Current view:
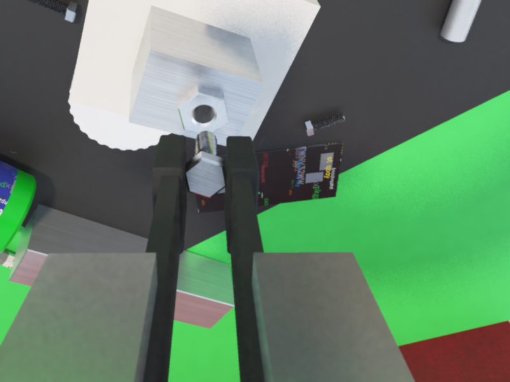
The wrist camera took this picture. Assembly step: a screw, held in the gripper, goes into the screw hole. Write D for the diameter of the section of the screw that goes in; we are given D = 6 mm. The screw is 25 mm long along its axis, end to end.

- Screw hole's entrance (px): [203, 115]
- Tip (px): [206, 140]
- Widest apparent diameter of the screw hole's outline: 22 px
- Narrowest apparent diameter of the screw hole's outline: 18 px
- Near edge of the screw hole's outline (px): [202, 106]
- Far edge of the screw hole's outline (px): [204, 124]
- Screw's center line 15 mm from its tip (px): [205, 161]
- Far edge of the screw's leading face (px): [207, 150]
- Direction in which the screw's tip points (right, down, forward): [-0.08, -0.44, 0.89]
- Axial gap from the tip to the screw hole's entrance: 11.9 mm
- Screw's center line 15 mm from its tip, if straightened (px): [210, 176]
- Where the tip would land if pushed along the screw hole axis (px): [203, 115]
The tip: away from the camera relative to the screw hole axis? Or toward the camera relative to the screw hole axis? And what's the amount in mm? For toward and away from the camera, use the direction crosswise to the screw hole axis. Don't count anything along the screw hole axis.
0.1 mm toward
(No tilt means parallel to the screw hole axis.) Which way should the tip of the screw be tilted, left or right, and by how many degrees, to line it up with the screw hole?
Left, 3 degrees
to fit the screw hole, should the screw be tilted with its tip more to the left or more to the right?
left
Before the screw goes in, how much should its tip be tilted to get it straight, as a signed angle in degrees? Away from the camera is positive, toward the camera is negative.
-18°
